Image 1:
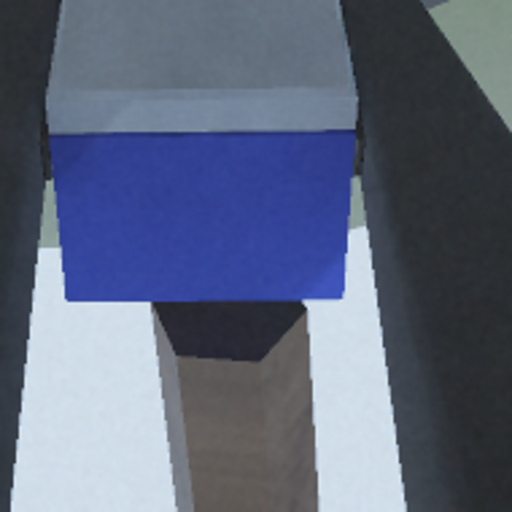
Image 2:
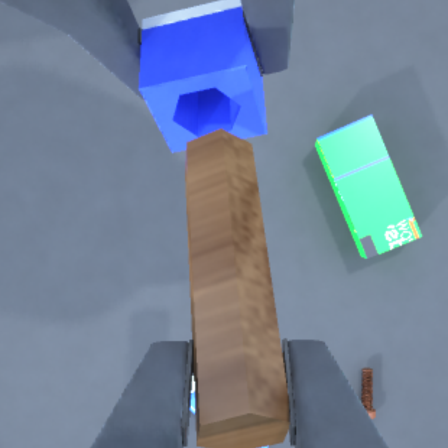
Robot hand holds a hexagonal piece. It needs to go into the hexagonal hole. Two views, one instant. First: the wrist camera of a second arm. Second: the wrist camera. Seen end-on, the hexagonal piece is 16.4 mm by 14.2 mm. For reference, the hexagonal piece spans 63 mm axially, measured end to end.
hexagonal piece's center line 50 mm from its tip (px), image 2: (236, 359)
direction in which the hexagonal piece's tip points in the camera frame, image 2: [-0.09, -0.79, 0.60]
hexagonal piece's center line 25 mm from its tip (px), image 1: (243, 477)
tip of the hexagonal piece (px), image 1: (227, 303)
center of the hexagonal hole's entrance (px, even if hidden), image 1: (203, 207)

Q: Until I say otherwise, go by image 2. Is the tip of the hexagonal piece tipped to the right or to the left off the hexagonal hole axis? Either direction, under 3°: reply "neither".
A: neither
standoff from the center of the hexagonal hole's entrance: 13.6 mm
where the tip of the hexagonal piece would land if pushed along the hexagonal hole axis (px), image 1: (227, 207)

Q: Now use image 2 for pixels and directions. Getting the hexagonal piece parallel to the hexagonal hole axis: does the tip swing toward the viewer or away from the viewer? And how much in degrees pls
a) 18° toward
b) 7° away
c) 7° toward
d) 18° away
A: c

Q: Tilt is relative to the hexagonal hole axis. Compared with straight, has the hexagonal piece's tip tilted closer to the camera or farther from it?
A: Farther from the camera.
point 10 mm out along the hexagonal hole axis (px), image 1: (204, 279)
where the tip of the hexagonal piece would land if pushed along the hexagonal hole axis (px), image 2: (216, 111)
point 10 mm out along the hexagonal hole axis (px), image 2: (207, 146)
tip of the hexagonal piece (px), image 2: (217, 157)
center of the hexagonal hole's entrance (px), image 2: (206, 113)

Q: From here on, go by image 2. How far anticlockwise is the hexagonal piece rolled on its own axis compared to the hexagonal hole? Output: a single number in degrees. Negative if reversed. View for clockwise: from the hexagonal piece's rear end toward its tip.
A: 9

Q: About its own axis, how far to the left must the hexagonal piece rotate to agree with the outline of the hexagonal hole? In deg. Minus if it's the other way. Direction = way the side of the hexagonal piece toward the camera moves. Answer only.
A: -9

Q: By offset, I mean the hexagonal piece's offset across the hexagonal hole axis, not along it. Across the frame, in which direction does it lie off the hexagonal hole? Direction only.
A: right

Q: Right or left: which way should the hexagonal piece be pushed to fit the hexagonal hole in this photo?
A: It should be pushed to the left.

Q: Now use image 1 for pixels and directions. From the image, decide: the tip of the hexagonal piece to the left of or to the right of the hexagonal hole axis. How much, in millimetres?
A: right, 2.4 mm

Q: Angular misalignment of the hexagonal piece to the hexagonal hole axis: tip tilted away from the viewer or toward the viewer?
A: away

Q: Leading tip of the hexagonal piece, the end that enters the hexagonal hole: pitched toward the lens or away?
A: Away
